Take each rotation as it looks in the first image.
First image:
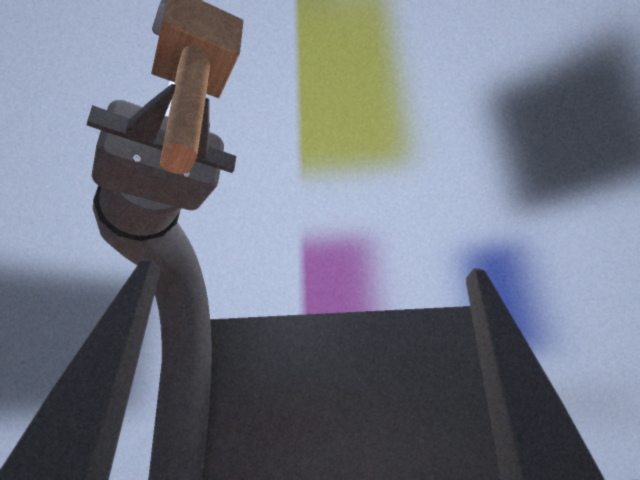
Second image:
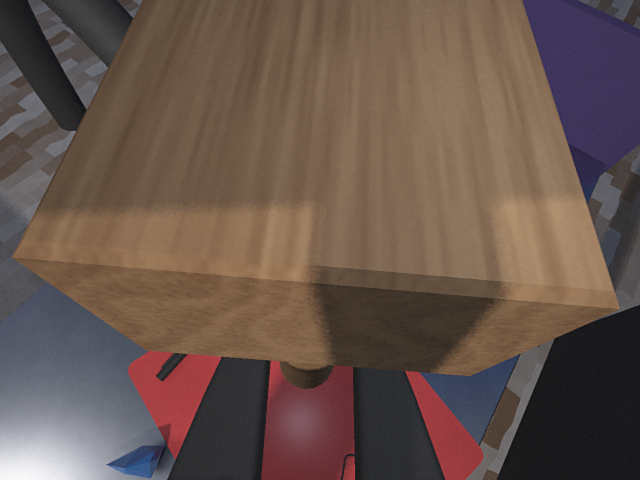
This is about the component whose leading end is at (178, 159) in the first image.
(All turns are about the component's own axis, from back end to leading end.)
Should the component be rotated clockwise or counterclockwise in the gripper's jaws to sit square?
clockwise

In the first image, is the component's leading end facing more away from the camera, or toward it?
toward

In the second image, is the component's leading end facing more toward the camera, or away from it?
away
